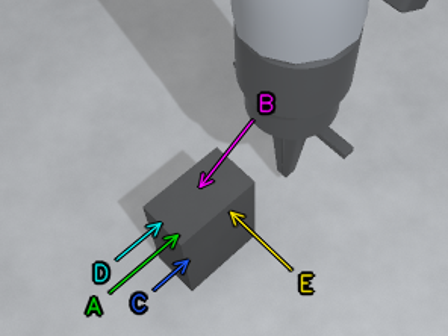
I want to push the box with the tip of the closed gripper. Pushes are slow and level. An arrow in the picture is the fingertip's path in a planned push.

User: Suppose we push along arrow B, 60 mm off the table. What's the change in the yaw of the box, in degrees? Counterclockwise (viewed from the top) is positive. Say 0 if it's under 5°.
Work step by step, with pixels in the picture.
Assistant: The push goes from [252, 120] to [200, 186].
In the picture, it goes mostly down.
The center of mass is at [203, 222]. Projected to the push's height, it's at [201, 210].
The push's line passes left of the center of mass.
Pushing down, left of the center of mass, turns it counterclockwise.
Answer: 9
